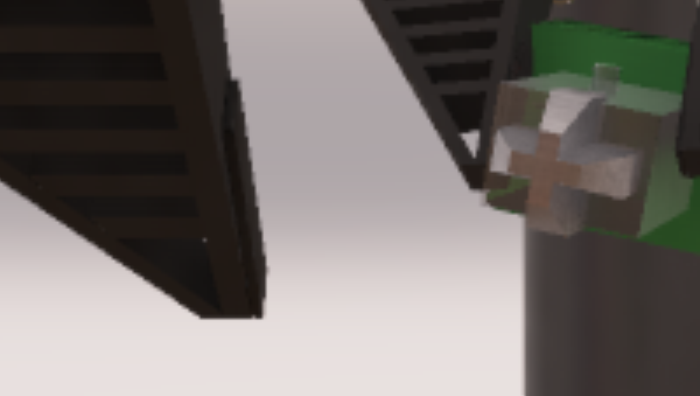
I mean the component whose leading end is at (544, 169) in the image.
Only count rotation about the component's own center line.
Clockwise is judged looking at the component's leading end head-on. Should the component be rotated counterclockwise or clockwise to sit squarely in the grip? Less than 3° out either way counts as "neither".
Counterclockwise
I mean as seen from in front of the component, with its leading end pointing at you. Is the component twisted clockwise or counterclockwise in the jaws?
Clockwise
